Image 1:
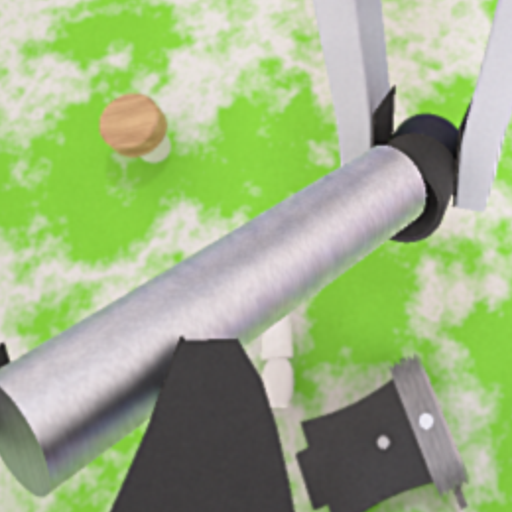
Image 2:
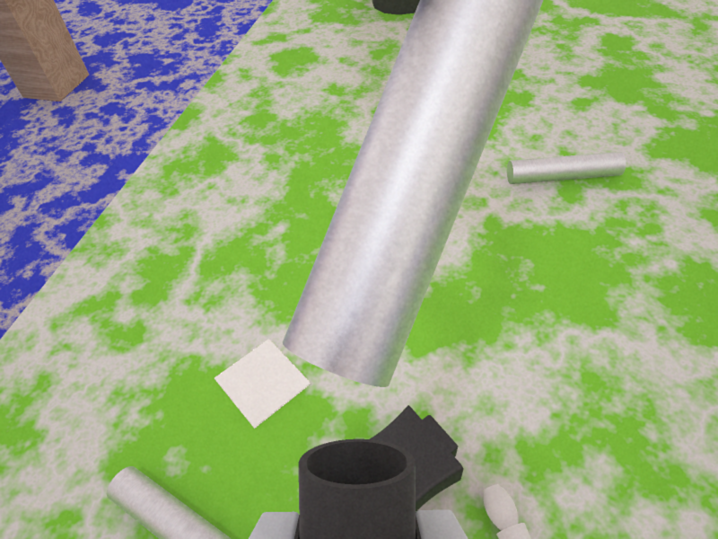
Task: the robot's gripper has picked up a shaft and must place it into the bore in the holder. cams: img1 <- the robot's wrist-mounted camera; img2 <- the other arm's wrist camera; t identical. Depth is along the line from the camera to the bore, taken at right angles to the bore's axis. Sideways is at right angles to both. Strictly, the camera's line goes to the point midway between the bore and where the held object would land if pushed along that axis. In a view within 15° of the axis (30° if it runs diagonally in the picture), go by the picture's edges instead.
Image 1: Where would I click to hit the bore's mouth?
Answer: (400, 203)
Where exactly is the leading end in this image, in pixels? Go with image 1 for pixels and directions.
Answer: (392, 184)
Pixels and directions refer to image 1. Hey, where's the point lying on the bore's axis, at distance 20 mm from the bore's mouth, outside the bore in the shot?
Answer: (378, 244)
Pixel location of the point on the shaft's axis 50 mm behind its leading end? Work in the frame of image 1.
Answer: (211, 304)
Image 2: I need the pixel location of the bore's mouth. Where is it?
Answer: (356, 461)
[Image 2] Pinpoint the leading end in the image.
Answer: (336, 362)
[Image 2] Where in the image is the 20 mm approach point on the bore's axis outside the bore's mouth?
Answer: (355, 358)
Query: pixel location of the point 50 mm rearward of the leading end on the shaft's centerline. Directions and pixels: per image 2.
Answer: (454, 67)
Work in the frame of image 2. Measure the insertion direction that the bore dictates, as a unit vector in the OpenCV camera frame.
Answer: [0.01, 1.00, 0.06]
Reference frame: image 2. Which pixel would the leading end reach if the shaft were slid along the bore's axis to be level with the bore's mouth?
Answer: (337, 508)
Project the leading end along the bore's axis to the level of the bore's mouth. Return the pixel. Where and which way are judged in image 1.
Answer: (417, 140)
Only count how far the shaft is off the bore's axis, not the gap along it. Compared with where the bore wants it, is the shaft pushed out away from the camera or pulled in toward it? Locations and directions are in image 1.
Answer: Pulled in
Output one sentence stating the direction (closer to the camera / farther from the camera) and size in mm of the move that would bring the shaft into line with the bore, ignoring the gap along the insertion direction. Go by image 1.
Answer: Move it 18 mm farther from the camera.
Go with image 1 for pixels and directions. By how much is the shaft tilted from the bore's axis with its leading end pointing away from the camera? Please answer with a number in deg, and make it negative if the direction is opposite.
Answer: -12
